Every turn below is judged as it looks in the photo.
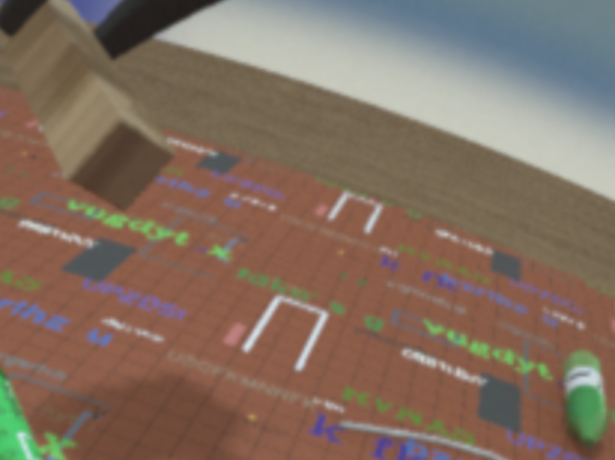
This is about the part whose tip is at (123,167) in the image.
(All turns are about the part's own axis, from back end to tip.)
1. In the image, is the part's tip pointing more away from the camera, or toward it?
toward
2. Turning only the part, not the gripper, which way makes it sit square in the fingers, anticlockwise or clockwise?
clockwise
